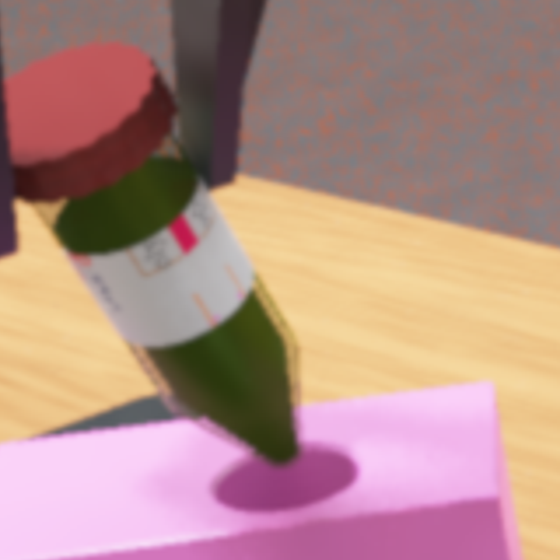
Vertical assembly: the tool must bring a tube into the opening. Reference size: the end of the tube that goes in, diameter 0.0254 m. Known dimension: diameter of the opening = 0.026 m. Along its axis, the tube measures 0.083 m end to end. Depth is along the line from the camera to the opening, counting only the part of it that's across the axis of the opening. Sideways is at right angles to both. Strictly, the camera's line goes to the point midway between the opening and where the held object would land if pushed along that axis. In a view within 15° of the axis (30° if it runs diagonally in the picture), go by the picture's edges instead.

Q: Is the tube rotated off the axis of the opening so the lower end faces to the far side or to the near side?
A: Far side
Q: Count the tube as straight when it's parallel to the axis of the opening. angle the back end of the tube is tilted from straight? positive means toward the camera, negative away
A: +13°
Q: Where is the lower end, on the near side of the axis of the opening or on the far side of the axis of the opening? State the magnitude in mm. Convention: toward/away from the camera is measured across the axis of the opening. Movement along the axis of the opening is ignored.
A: 5.5 mm to the far side
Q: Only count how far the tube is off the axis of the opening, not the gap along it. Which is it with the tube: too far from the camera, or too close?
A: Too far from the camera, 5.5 mm.
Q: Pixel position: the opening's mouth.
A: (287, 476)
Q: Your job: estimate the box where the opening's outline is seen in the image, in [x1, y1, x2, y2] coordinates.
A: [214, 444, 358, 509]
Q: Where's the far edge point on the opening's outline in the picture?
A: (280, 446)
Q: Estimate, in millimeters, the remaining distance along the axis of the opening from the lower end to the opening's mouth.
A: 1.2 mm
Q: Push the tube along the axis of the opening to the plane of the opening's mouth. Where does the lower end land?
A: (288, 462)
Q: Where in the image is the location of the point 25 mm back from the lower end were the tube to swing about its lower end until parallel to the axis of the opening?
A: (259, 335)
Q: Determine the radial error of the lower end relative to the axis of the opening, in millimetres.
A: 5.6
